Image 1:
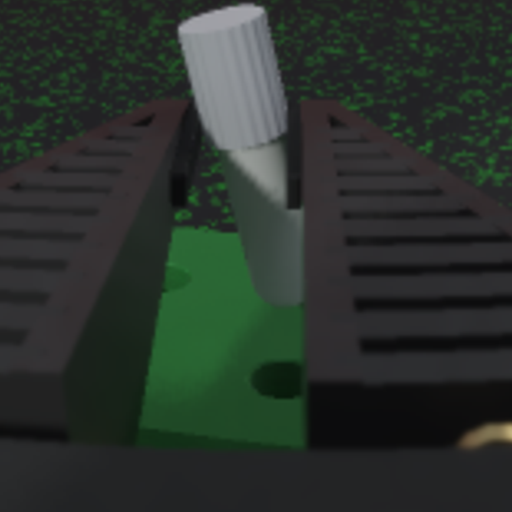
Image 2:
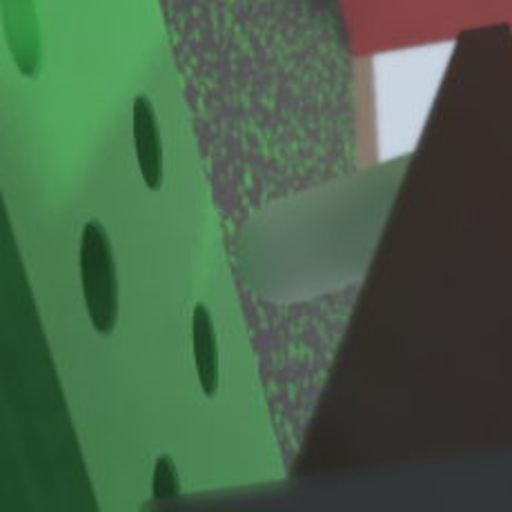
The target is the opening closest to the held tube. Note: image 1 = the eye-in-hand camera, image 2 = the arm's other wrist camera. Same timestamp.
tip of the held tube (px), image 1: (290, 302)
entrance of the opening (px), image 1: (283, 378)
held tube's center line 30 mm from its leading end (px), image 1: (237, 87)
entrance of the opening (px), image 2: (99, 276)
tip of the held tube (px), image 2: (240, 268)
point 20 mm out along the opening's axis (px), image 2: (326, 239)
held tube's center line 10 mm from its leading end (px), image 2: (347, 229)
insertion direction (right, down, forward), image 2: [-0.98, 0.19, 0.10]
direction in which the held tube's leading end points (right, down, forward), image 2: [-0.91, 0.37, 0.19]
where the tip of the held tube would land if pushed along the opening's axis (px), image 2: (101, 290)
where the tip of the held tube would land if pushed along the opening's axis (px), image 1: (290, 381)
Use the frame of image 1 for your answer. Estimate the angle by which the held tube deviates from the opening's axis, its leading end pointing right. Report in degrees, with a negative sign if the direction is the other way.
12.4
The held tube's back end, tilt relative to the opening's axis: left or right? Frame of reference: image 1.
left
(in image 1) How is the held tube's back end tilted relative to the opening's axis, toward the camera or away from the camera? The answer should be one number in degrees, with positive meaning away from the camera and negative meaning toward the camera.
0.7
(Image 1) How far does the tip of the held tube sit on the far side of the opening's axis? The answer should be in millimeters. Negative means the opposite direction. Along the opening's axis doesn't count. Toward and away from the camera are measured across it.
-1
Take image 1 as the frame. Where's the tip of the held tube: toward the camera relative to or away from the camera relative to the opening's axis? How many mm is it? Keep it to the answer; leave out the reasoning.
toward, 1 mm
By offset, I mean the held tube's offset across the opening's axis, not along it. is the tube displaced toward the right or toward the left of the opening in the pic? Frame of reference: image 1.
toward the right
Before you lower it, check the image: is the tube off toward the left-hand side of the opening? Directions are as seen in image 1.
No
